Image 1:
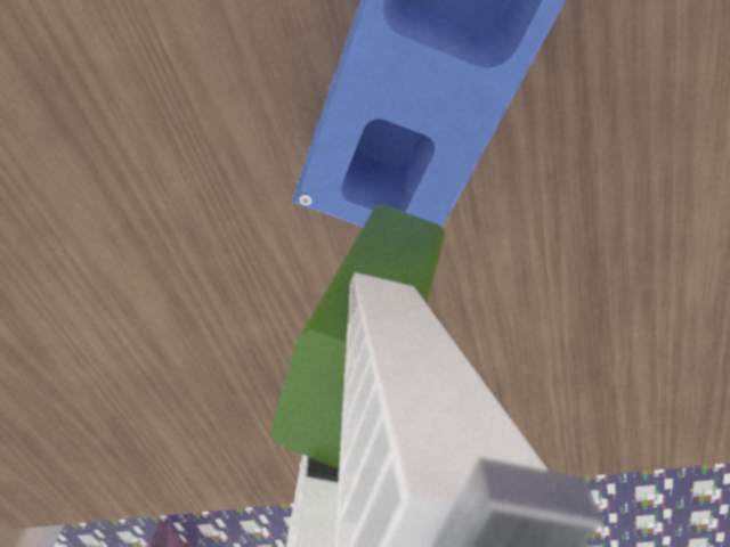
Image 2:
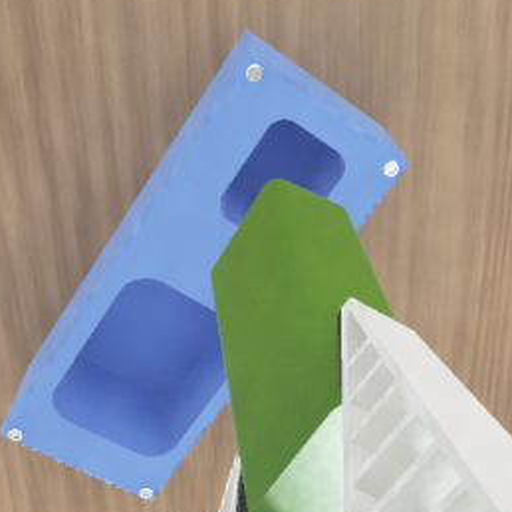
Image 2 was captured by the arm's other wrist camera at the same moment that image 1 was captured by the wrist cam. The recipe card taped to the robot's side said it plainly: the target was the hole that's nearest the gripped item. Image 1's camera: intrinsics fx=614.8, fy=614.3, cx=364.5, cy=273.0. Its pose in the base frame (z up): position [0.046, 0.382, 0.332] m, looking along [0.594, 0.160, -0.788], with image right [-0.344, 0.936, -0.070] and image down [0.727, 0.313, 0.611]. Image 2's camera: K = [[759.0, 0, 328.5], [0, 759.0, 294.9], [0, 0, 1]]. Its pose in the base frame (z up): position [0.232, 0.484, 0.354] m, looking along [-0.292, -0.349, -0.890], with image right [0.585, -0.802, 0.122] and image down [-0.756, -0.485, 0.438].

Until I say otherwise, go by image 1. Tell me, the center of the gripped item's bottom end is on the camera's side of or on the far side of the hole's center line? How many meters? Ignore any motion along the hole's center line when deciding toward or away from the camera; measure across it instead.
far side, 0.0016 m
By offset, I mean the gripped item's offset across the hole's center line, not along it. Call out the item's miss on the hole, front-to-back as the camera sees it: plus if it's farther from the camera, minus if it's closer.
+1.6 mm
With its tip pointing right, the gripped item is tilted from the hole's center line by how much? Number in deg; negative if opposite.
+9
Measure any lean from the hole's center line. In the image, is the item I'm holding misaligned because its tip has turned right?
Yes
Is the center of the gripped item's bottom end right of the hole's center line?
yes
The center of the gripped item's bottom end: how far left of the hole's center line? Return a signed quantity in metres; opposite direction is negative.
-0.0060
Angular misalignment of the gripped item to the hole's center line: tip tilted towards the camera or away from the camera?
away
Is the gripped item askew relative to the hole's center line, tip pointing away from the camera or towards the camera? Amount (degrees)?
away, 10°
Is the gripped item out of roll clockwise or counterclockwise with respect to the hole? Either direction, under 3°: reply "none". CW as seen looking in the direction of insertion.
counterclockwise
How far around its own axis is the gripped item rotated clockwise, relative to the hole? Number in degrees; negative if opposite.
-5
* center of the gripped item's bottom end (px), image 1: (395,261)
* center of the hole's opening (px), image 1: (386,170)
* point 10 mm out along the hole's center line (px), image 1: (385,181)
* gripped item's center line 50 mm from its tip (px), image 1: (364,335)
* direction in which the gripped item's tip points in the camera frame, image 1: [0.22, -0.45, 0.87]
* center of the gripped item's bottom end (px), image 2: (278,246)
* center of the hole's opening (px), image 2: (282,186)
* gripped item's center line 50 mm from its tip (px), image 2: (314,366)
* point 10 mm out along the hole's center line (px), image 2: (284,195)
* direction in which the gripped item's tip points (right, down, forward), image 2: [-0.22, -0.61, 0.76]
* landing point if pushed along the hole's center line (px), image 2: (267,178)
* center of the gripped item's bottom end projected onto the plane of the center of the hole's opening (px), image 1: (399,174)
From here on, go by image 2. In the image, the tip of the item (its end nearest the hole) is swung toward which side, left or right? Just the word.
left
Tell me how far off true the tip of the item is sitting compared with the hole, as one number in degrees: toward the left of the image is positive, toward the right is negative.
4°
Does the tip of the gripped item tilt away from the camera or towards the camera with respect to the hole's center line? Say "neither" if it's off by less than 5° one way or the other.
towards
